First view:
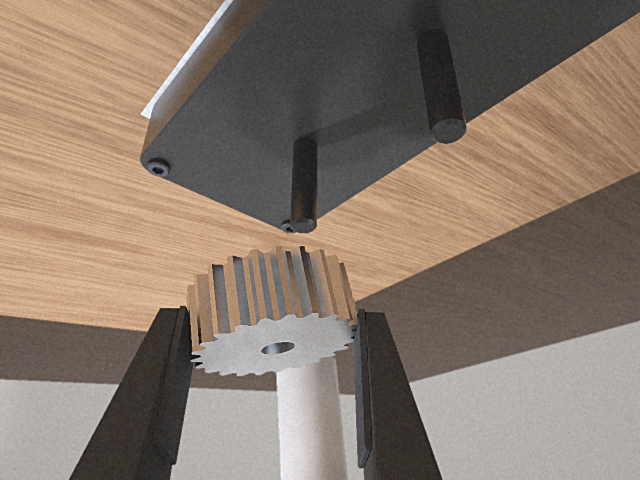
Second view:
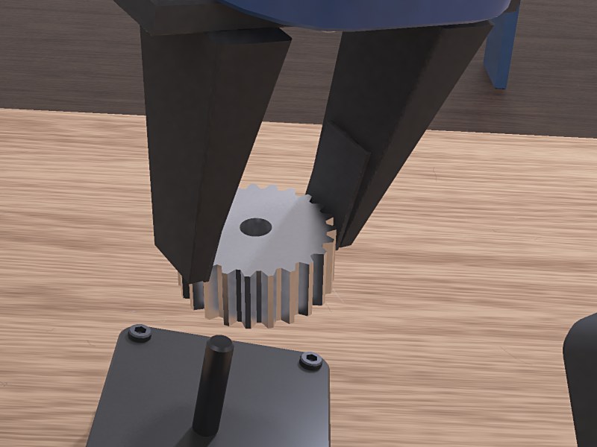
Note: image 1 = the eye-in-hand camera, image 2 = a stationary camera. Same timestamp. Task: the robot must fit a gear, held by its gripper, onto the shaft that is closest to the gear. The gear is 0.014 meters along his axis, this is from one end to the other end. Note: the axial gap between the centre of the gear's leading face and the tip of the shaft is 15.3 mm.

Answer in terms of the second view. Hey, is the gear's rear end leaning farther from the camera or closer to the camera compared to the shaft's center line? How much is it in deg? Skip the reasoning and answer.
Closer, 6.9 degrees
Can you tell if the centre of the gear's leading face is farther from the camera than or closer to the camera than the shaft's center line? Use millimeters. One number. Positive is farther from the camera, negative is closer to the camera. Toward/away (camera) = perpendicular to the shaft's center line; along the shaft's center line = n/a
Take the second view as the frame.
5.3
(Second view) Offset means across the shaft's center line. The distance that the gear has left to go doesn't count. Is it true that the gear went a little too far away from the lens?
Yes
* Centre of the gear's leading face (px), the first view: (268, 286)
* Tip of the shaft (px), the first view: (303, 228)
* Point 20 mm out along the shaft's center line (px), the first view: (301, 305)
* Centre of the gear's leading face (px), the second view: (256, 278)
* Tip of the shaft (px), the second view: (221, 341)
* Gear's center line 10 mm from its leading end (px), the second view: (255, 242)
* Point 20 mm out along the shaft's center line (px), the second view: (234, 268)
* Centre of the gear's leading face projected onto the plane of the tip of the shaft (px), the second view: (245, 332)
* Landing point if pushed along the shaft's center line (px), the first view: (272, 228)
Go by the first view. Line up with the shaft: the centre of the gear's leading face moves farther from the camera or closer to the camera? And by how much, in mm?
Closer, 0.9 mm
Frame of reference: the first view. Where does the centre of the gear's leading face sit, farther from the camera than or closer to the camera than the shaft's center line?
Farther
